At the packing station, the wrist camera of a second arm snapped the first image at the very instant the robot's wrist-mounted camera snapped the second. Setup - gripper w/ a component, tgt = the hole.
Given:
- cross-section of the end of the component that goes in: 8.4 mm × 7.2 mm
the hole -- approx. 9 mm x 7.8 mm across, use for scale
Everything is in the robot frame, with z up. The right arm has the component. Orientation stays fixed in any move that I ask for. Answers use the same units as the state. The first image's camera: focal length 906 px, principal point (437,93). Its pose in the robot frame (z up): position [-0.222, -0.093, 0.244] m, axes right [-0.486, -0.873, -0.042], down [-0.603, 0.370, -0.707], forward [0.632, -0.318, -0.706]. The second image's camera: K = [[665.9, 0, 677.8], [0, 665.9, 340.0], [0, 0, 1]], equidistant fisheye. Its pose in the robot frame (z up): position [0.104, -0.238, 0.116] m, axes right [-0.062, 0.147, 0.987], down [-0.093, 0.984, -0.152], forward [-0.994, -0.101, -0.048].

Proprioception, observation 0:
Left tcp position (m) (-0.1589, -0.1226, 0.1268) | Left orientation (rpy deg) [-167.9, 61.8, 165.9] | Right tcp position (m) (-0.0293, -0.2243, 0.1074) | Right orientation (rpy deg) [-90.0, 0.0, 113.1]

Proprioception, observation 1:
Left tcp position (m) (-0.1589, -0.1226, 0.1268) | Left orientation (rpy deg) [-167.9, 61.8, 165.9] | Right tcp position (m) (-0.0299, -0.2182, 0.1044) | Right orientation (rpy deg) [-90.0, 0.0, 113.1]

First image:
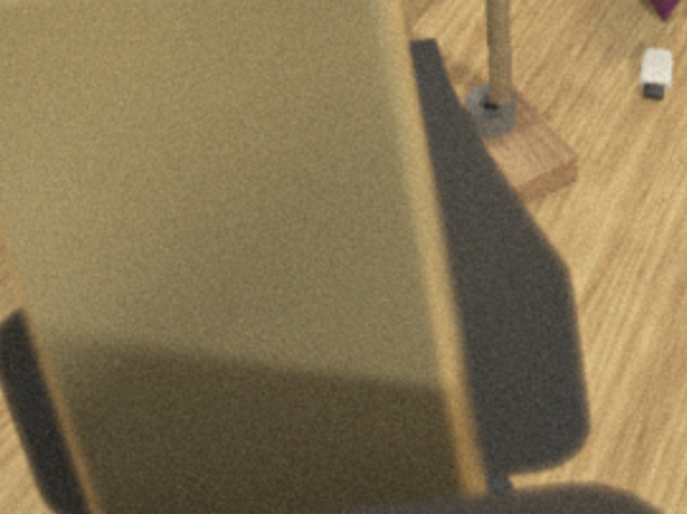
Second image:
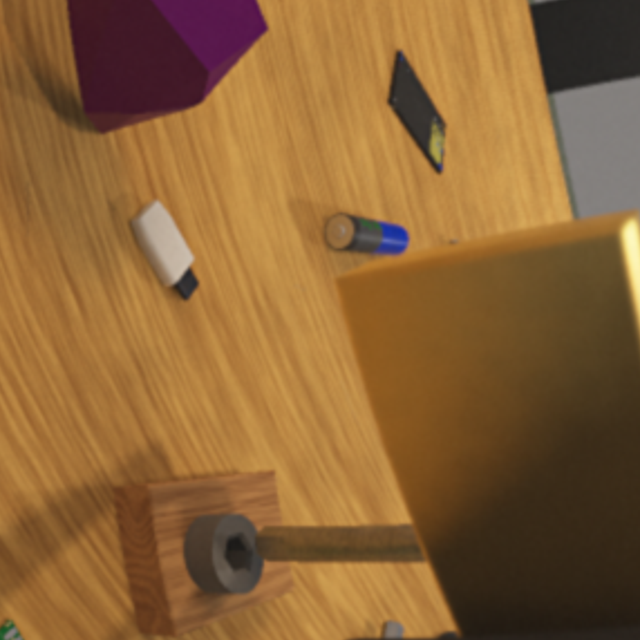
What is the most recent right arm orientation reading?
[-90.0, 0.0, 113.1]
